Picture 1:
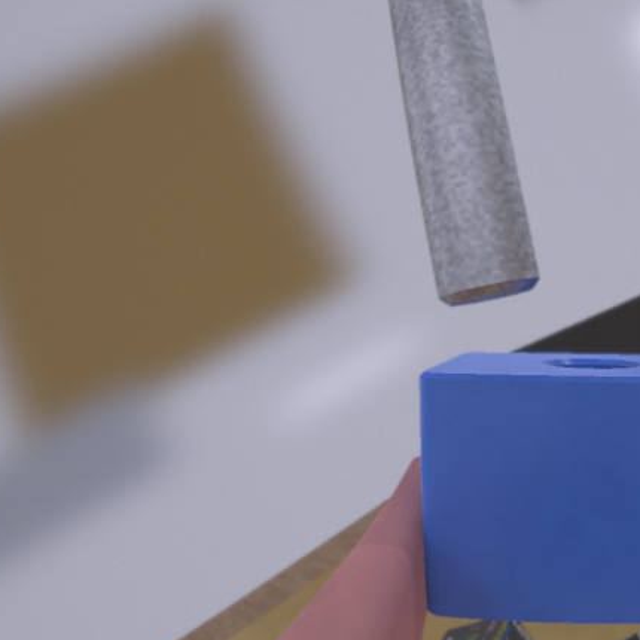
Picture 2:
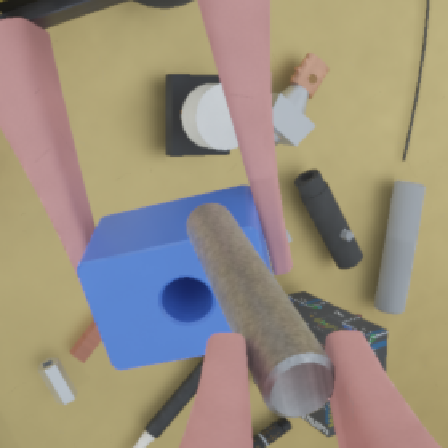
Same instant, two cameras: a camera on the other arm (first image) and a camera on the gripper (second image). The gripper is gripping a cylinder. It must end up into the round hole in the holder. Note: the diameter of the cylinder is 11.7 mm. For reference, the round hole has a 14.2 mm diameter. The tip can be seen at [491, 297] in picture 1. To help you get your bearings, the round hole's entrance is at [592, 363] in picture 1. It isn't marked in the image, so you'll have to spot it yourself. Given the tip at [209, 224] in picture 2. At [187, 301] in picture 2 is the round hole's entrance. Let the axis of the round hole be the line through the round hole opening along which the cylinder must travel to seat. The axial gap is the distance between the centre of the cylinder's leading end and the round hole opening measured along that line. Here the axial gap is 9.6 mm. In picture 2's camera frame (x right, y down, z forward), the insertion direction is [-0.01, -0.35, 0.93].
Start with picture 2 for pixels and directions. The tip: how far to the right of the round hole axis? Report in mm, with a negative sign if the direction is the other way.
+4.0

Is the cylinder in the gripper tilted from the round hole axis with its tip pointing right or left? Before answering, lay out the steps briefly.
Tip at [209, 224]
50 mm back along its center line: [265, 324]
If it were straight, that would be at [203, 334]
The difference has a component of 61.6 px right
At about 5.81 px/mm, that's 61.6 / 5.81 = 10.6 mm
Its back end leans asin(10.6 / 50) = 12° that way, so its tip points left
=> left

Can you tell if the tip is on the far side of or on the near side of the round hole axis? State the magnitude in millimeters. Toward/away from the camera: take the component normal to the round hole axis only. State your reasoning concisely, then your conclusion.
Picture 2: tip at [209, 224], round hole at [187, 301]
Picture 1: tip at [491, 297], round hole at [592, 363]
Let g be the gap along the axis, d the offset away from picture 2's camera, and s the offset to the right in picture 2
s ≈ 4.0 mm
In picture 2 it looks -19.1 mm out along the axis: 0.49 g + 0.87 d - 0.02 s = -19.1
In picture 1 it looks 7.2 mm out along the axis: 1.0 g + 0.09 d + 0.03 s = 7.2
Solving: g = 9.5 mm, d = -27.2 mm
=> 27.2 mm to the near side

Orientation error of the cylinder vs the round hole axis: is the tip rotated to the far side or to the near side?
far side
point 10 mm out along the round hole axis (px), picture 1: [593, 298]
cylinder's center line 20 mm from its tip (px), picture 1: [458, 132]
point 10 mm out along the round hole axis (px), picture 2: [185, 320]
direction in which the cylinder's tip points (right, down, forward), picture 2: [-0.22, -0.32, 0.92]
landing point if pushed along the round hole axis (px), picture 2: [209, 210]
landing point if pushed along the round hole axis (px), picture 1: [490, 381]

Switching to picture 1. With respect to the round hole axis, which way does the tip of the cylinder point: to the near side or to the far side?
near side

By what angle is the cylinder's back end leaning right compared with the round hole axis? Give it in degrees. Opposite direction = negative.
-12

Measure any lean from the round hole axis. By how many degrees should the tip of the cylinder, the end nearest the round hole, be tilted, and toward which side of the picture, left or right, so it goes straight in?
12° to the left
